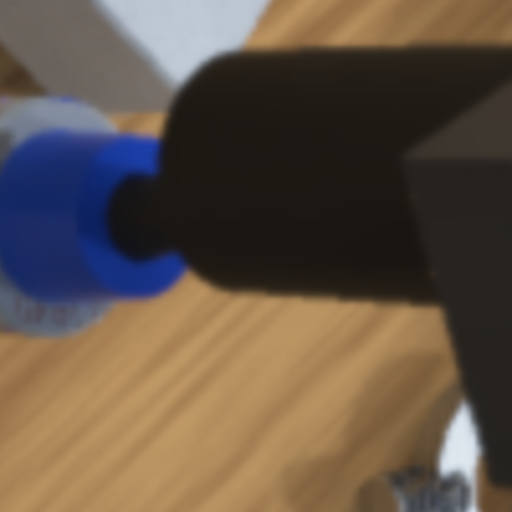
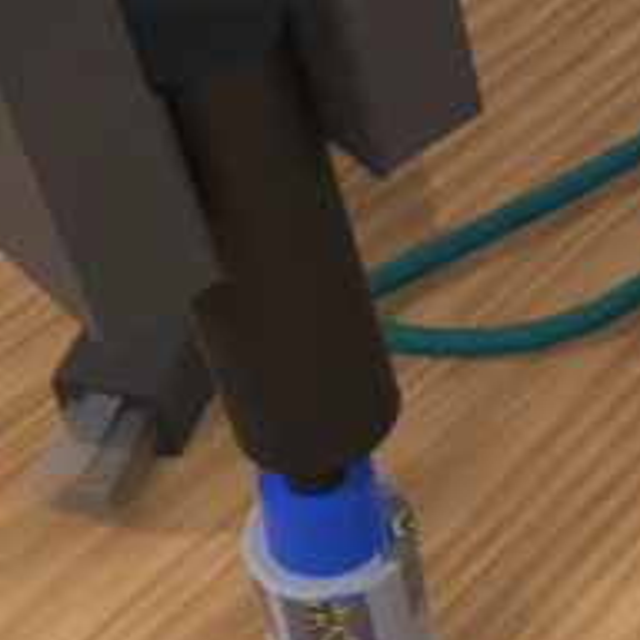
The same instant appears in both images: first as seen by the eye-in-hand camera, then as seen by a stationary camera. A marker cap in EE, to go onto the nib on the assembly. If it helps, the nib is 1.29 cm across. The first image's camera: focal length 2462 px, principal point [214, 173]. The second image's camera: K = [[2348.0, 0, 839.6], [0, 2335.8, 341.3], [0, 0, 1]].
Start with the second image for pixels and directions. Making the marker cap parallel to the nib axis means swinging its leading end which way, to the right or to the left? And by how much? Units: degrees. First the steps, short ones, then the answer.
Leading end at [318, 414]
30 mm back along its center line: [242, 188]
If it were straight, that would be at [267, 188]
The difference has a component of 24.1 px to the left
At about 11.73 px/mm, that's 24.1 / 11.73 = 2.1 mm
Its back end leans asin(2.1 / 30) = 4° that way, so its leading end points to the right
=> Left, 4 degrees
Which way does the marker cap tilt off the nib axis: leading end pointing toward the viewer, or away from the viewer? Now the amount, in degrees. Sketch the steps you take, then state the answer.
Leading end at [318, 414]
30 mm back along its center line: [242, 188]
If it were straight, that would be at [267, 188]
The difference has a component of 5.9 px away from the viewer
At about 7.62 px/mm, that's 5.9 / 7.62 = 0.8 mm
Its back end leans asin(0.8 / 30) = 2° that way, so its leading end points toward the viewer
=> Toward, 2 degrees
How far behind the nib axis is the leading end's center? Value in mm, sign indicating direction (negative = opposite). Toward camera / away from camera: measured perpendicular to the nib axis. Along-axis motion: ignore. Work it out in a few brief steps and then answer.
The second image: leading end at [318, 414], nib at [305, 434]
The first image: leading end at [239, 171], nib at [198, 217]
Let g be the gap along the axis, d the offset away from the second image's camera, and s the offset to the right in the second image
s ≈ 1.6 mm
In the second image it looks 1.6 mm out along the axis: 0.67 g + 0.74 d = 1.6
In the first image it looks -3.1 mm across the axis (down is positive): 1.0 d - 0.03 s = -3.1
Solving: g = 5.8 mm, d = -3.1 mm
=> -3.1
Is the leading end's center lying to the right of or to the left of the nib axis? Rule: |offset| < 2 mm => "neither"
neither
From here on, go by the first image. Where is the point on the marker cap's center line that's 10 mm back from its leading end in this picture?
[353, 173]
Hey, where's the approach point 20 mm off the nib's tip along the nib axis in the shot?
[412, 218]
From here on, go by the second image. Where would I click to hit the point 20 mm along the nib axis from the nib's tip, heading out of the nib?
[273, 294]
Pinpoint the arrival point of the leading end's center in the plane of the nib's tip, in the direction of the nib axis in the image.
[326, 452]
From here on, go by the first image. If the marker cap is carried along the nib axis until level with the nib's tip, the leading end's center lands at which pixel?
[182, 172]
